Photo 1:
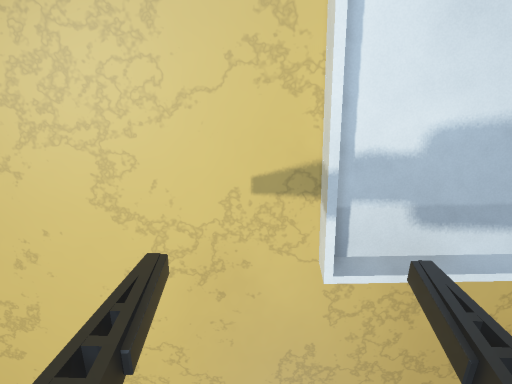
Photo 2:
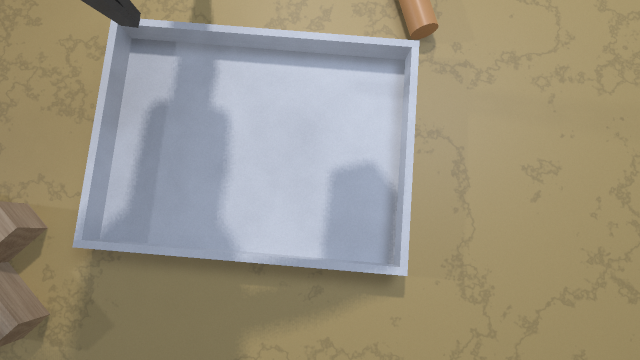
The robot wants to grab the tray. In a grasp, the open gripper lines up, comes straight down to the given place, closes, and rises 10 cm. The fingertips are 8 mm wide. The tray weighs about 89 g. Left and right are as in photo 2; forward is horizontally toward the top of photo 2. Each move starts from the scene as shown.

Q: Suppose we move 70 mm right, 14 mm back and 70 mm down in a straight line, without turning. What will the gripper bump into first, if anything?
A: The tray

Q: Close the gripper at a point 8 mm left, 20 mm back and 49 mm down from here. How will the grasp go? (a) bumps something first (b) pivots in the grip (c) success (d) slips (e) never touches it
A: c

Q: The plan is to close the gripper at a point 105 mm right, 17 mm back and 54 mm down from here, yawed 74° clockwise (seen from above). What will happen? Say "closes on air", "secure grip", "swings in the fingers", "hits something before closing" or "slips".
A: hits something before closing

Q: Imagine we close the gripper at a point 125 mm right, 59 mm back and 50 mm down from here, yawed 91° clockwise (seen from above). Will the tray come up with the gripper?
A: Yes

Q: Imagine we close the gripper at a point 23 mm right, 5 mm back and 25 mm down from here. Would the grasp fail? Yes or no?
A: Yes

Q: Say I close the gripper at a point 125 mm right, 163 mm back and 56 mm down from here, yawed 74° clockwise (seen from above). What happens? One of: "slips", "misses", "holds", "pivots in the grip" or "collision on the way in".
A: misses

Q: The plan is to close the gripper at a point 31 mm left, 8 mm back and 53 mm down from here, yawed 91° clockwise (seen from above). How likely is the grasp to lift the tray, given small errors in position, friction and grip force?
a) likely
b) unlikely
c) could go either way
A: b
